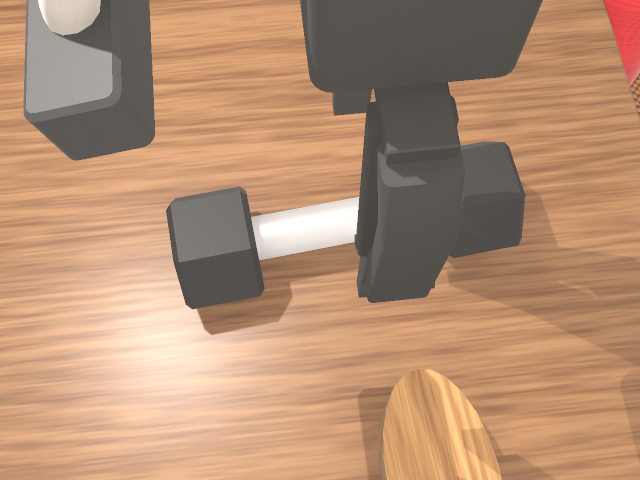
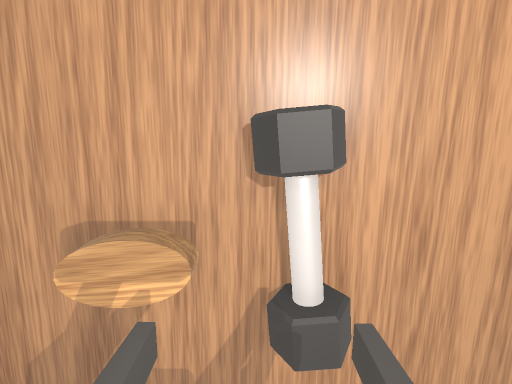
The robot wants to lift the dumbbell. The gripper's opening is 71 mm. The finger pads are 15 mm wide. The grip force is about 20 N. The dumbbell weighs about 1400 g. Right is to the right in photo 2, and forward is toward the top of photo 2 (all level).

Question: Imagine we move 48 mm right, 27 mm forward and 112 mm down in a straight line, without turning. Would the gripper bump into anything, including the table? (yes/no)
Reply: no
